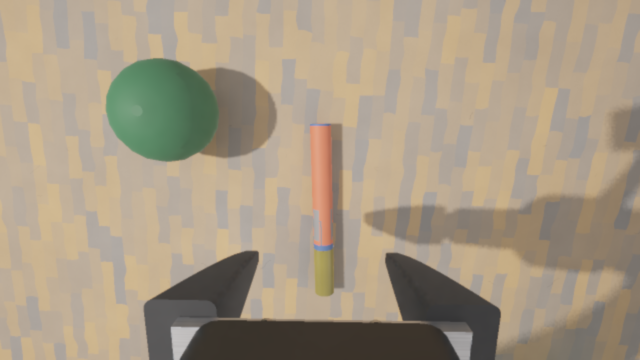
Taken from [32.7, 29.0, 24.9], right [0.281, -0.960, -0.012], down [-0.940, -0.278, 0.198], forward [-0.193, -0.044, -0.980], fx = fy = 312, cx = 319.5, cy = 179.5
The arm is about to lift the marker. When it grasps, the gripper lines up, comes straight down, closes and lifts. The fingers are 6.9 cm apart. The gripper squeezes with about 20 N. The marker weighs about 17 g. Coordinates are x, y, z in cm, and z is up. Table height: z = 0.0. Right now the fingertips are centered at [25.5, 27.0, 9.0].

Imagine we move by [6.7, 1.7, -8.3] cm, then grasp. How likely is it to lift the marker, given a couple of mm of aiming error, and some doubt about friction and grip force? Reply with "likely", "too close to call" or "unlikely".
likely

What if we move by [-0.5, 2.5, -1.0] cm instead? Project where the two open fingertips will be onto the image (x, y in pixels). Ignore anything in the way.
[217, 244] and [337, 246]

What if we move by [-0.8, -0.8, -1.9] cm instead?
[274, 257] and [386, 259]
